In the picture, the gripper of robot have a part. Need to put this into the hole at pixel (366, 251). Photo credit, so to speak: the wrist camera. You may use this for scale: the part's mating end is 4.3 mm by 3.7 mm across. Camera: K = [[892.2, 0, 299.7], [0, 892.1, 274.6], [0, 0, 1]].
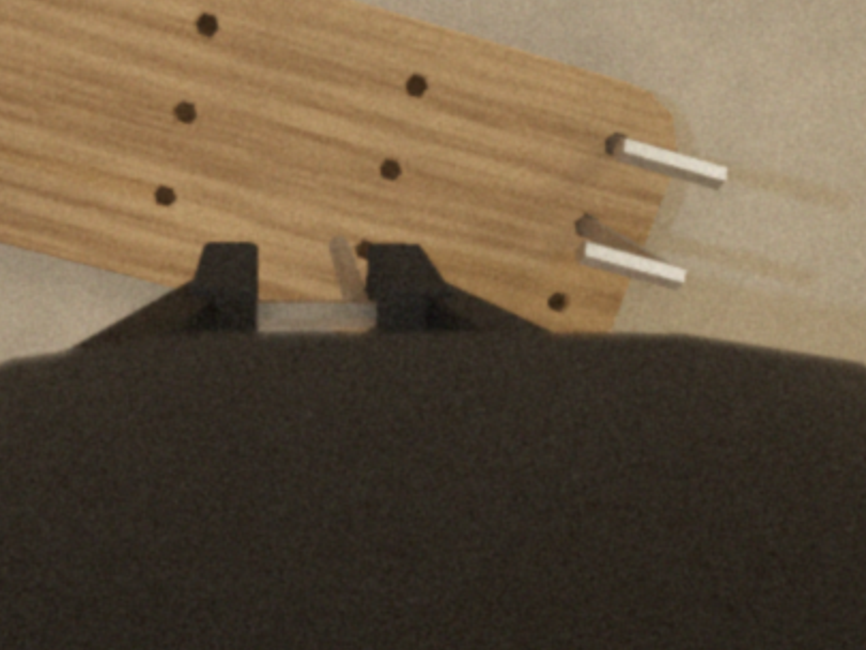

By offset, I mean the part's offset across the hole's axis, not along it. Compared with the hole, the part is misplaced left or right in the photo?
Left

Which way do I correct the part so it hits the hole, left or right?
right

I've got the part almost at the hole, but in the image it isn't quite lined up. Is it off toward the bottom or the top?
top

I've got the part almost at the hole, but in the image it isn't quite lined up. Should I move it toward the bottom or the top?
bottom

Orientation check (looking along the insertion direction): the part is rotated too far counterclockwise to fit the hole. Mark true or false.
True

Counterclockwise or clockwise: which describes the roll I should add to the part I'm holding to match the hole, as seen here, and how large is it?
Clockwise, 15°.

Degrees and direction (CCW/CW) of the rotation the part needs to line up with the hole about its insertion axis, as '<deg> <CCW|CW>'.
15 CW
